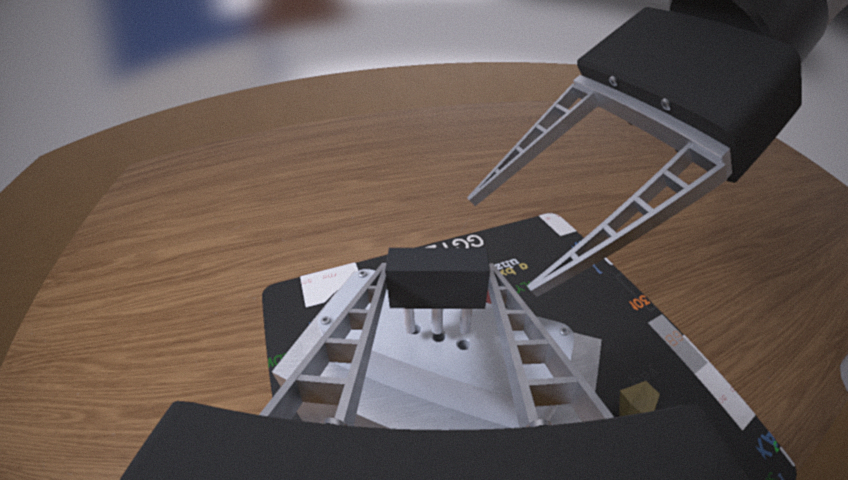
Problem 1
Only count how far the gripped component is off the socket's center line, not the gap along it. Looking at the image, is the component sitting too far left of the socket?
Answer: Yes
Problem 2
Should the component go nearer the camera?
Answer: No
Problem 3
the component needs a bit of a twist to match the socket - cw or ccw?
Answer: cw
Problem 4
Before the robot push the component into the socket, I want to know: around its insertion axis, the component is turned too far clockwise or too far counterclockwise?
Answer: Too far counterclockwise
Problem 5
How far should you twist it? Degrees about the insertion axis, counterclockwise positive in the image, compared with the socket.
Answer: -22
